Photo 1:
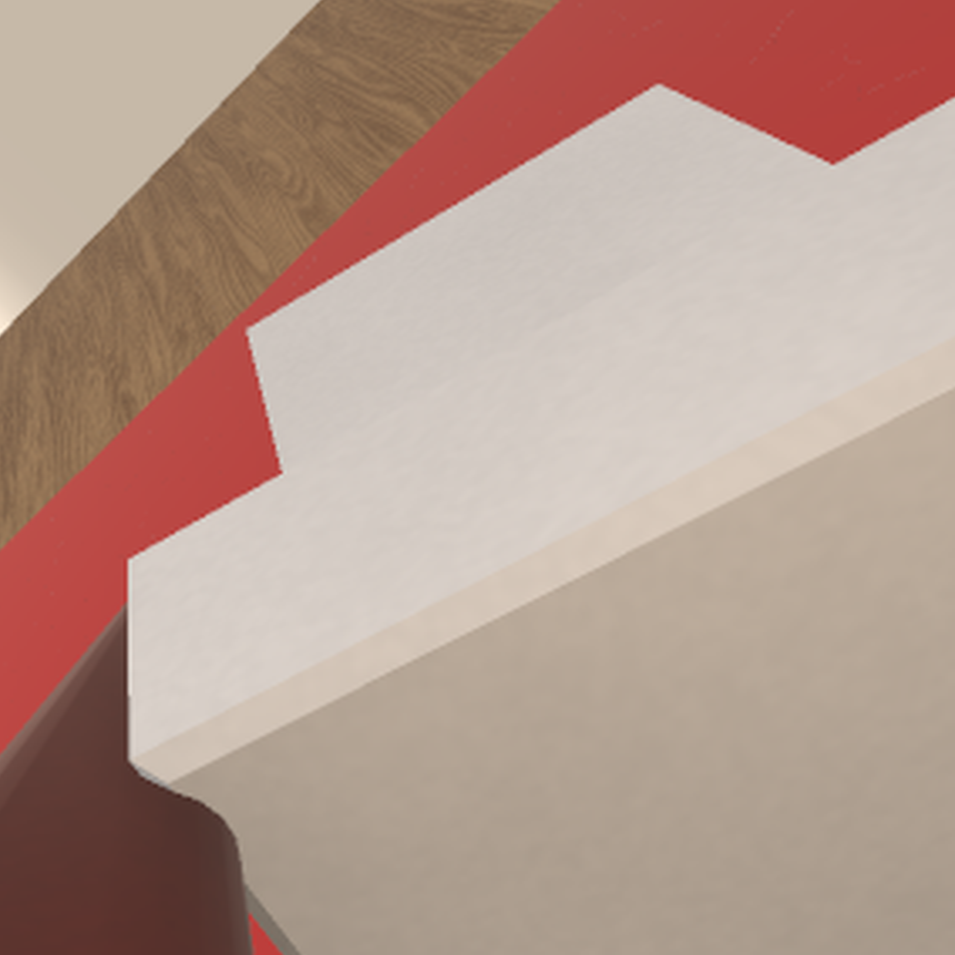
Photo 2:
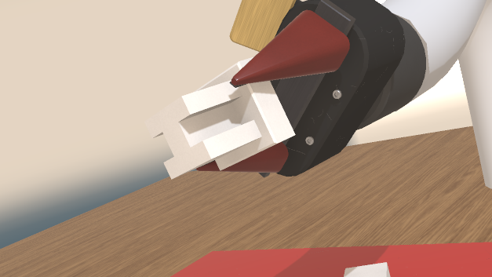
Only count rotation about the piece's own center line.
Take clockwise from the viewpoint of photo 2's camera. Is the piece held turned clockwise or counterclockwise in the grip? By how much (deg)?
clockwise, 30 deg
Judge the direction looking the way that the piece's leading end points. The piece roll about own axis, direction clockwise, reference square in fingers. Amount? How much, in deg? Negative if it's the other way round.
-30
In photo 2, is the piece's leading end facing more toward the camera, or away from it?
toward
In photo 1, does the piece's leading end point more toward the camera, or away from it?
away
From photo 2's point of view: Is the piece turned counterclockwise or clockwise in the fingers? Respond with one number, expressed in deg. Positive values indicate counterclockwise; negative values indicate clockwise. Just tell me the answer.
-30
